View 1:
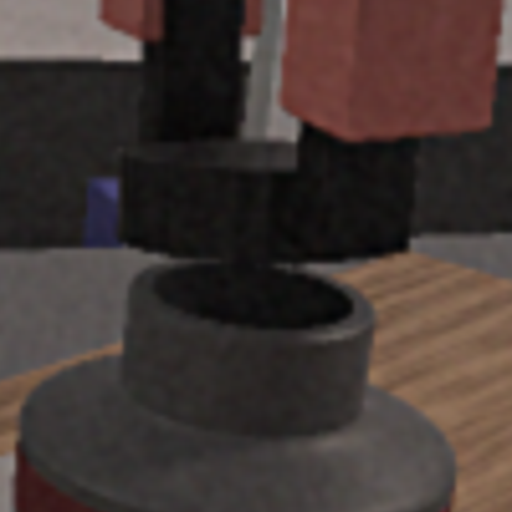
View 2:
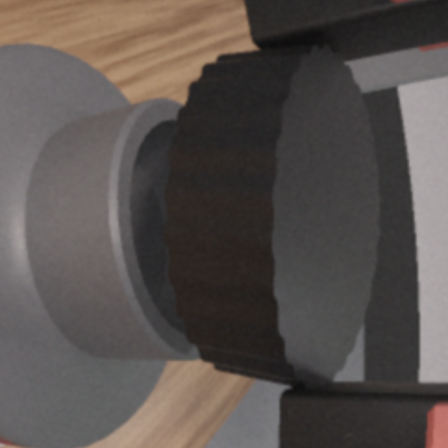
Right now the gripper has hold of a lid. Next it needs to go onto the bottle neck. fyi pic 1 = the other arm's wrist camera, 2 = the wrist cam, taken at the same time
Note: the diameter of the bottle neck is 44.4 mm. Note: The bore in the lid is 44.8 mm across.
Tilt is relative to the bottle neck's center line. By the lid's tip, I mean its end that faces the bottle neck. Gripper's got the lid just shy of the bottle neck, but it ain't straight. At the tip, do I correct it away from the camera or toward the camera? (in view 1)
Away

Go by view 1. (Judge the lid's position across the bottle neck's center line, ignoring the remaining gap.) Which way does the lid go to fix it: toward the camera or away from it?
Away from the camera, 1 mm.

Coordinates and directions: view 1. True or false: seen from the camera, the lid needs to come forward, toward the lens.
False

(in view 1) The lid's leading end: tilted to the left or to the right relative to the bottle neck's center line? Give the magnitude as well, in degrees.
Right, 5 deg
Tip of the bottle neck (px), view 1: (252,294)
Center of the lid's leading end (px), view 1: (259,240)
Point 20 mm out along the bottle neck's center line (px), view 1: (264,187)
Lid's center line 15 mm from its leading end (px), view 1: (262,156)
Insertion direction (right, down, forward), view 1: [-0.08, 0.95, 0.30]
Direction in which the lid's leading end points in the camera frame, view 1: [-0.01, 0.99, 0.16]
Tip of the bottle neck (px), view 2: (192,227)
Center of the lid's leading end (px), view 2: (247,213)
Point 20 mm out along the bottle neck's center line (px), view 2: (301,213)
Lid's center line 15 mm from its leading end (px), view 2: (334,218)
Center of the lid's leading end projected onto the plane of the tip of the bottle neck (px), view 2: (193,220)
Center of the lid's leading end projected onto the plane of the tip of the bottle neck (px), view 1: (253,296)
